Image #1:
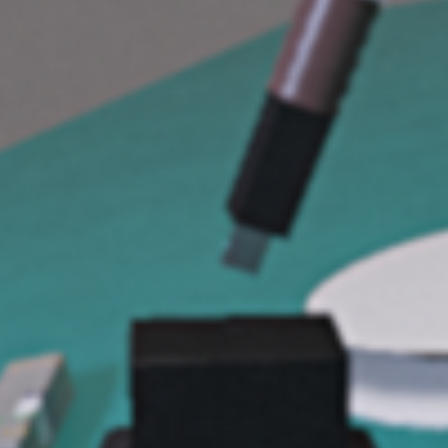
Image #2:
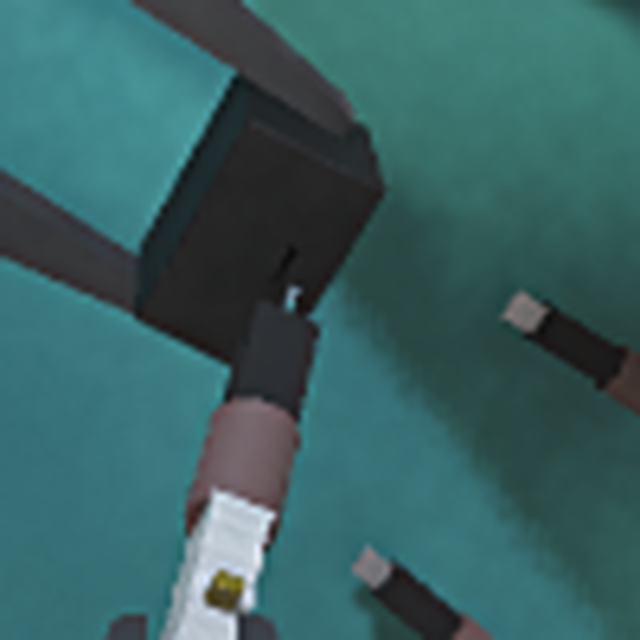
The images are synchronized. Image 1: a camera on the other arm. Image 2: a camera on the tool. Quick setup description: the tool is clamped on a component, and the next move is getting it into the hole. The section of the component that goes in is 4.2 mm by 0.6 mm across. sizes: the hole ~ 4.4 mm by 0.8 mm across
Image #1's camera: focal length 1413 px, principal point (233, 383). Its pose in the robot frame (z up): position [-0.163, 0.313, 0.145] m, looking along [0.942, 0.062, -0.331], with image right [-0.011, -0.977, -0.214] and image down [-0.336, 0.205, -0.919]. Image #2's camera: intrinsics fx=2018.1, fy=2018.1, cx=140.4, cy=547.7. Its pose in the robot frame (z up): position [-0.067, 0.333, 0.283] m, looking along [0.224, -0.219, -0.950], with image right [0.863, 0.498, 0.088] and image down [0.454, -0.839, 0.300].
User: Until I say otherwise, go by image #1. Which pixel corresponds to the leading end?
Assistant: (237, 269)
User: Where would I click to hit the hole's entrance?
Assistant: (230, 327)
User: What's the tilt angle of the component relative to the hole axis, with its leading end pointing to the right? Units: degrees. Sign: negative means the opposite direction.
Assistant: -21
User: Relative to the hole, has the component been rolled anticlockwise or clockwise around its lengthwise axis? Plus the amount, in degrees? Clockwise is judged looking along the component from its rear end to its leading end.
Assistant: Can't tell exactly from this view: probably between 1° anticlockwise and 35° anticlockwise. A closer look or another angle would help.
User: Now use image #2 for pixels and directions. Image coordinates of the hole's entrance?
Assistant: (284, 266)
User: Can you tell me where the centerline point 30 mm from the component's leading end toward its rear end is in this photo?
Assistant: (227, 536)
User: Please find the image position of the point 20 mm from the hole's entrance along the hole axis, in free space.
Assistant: (294, 348)
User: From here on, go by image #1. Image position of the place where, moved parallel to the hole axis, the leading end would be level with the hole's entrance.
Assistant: (238, 325)
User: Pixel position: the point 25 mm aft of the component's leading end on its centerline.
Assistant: (329, 31)
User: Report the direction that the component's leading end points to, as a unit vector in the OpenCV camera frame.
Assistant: [-0.35, 0.88, 0.33]
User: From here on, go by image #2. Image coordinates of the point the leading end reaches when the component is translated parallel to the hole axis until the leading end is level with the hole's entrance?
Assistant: (285, 277)
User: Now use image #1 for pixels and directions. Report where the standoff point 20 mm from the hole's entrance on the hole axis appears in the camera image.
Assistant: (227, 130)
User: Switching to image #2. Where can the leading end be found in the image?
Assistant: (288, 300)
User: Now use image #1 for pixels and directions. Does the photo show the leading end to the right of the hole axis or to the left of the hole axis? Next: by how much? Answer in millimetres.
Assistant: right, 0.8 mm
